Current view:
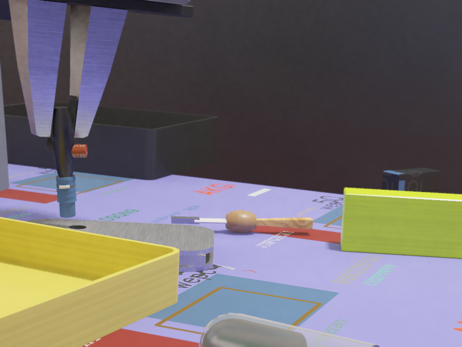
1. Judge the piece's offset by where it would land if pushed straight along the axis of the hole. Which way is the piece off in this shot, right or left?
It's off to the left.

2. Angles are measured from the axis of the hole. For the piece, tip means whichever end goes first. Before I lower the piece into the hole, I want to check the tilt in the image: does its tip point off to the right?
Yes

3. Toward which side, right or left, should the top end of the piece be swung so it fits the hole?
right

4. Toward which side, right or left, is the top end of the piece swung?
left
